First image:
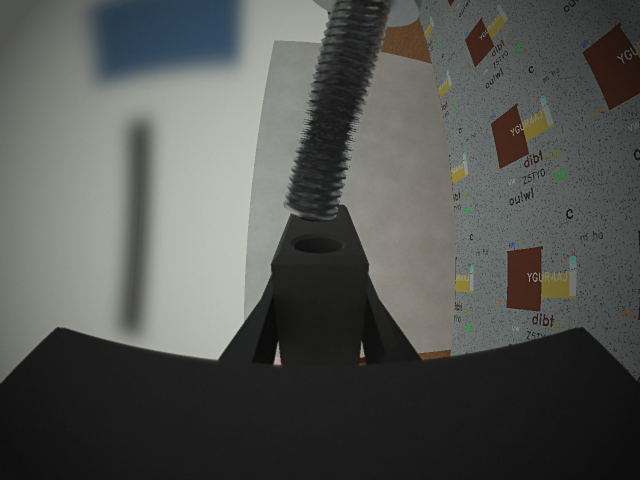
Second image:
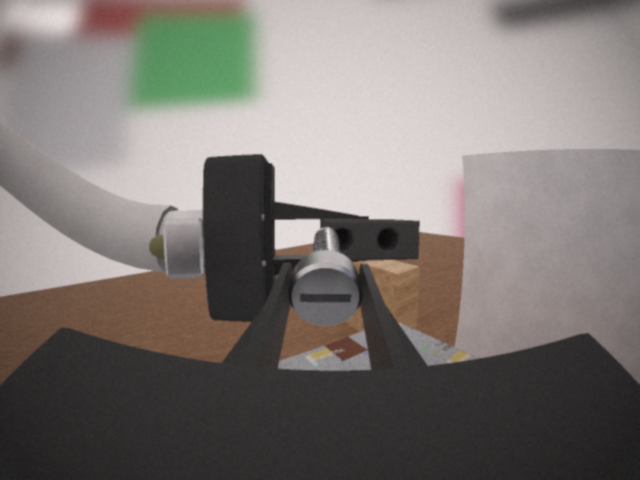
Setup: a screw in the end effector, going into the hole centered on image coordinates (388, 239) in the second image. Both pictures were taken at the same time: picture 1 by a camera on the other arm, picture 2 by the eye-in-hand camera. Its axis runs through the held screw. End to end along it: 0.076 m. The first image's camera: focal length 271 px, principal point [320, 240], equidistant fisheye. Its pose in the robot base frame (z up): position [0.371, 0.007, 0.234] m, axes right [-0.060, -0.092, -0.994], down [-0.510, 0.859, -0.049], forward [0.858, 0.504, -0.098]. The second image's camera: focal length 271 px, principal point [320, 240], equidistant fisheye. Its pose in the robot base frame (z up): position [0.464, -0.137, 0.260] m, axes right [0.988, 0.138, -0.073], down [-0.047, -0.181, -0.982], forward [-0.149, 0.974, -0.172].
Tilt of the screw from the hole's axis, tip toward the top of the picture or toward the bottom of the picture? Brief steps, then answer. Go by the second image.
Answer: Tip at [326, 238]
50 mm back along its center line: [325, 270]
If it were straight, that would be at [332, 247]
The difference has a component of 23.9 px toward the bottom of the picture
At about 2.04 px/mm, that's 23.9 / 2.04 = 11.7 mm
Its tail end leans asin(11.7 / 50) = 14° that way, so its tip points toward the top of the picture
Answer: Up
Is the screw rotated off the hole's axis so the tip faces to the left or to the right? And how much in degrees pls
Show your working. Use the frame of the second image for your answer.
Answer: Tip at [326, 238]
50 mm back along its center line: [325, 270]
If it were straight, that would be at [332, 247]
The difference has a component of 6.1 px to the left
At about 2.06 px/mm, that's 6.1 / 2.06 = 3.0 mm
Its tail end leans asin(3.0 / 50) = 3° that way, so its tip points to the right
Answer: Right, 3 deg
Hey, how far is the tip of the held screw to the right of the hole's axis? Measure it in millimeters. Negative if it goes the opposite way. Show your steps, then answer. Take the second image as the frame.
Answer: Tip at [326, 238], hole at [388, 239]
Gap along the axis ≈ 14.3 mm
Pushed straight in, it lands at [324, 236]
Its miss has a component of 63.9 px to the left
Scale that way ≈ 1.36 px/mm
Offset = 63.9 / 1.36 = 47.0 mm
Answer: -47.0
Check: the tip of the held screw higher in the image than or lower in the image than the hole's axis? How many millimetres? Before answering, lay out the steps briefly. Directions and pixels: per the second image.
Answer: Tip at [326, 238], hole at [388, 239]
Gap along the axis ≈ 14.3 mm
Pushed straight in, it lands at [324, 236]
Its miss has a component of 3.3 px toward the top of the picture
Scale that way ≈ 1.38 px/mm
Offset = 3.3 / 1.38 = 2.4 mm
Answer: Higher, 2.4 mm
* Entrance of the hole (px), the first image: [318, 215]
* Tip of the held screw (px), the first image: [309, 210]
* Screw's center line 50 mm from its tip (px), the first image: [353, 37]
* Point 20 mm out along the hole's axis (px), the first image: [318, 172]
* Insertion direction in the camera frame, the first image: [0.00, 0.94, 0.35]
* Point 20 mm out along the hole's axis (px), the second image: [396, 242]
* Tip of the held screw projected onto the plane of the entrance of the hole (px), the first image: [309, 257]
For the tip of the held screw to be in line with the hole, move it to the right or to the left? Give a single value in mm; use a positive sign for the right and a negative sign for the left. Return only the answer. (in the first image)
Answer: 3.3
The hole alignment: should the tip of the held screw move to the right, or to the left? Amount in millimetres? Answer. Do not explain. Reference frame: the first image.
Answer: Right, 3.3 mm
